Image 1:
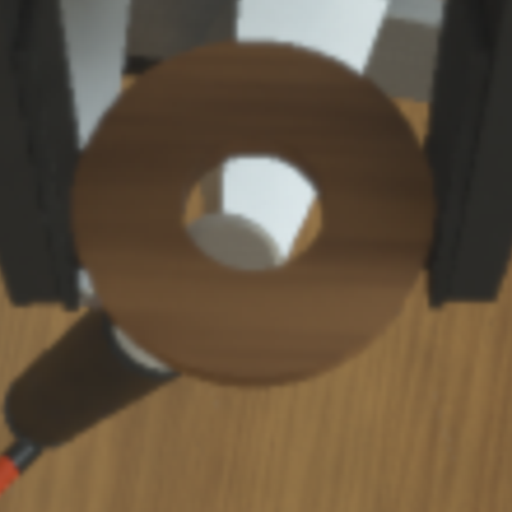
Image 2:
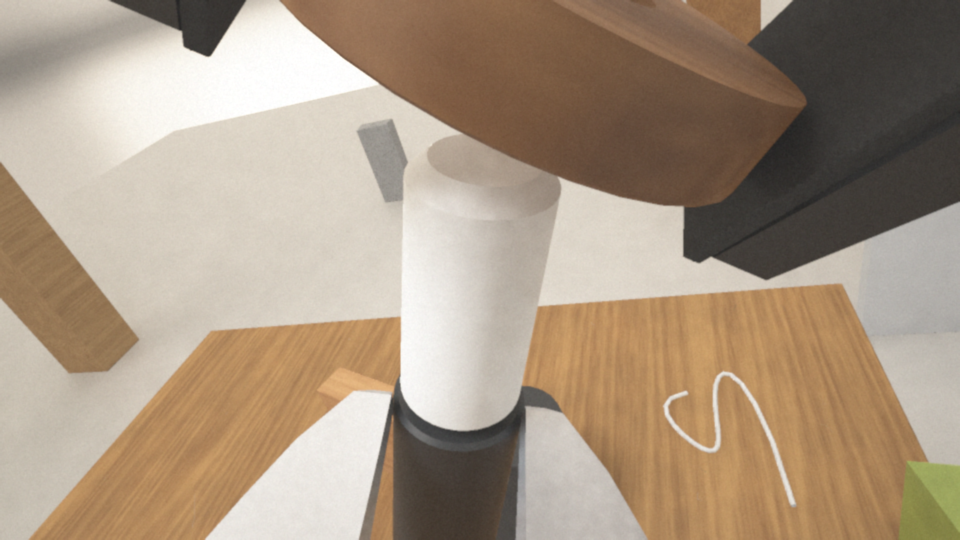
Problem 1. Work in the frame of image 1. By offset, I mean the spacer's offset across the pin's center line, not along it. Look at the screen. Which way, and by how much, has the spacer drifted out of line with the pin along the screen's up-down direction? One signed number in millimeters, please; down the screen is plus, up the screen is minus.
-3 mm
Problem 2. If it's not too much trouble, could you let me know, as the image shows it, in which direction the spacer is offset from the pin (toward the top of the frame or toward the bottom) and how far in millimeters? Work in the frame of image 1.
Toward the top of the frame, 3 mm
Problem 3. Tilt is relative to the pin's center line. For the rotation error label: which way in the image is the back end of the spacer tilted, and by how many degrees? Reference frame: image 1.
Left, 19.2°
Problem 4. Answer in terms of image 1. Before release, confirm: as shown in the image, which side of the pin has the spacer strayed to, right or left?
Left
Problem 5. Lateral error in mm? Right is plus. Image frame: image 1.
-1 mm
